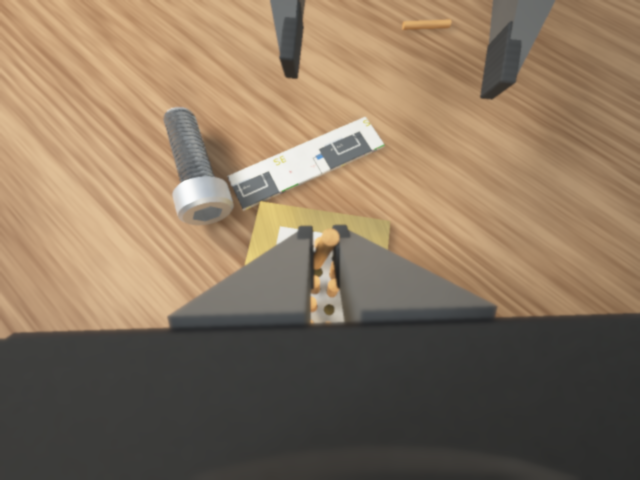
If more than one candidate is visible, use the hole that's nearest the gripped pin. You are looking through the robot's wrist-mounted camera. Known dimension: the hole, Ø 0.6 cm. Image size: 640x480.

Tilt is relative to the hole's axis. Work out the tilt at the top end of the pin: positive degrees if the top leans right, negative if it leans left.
+7.4°
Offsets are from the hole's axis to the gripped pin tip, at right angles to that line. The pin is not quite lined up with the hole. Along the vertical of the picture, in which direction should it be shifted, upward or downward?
Upward
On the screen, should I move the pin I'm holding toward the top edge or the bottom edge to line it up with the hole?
top
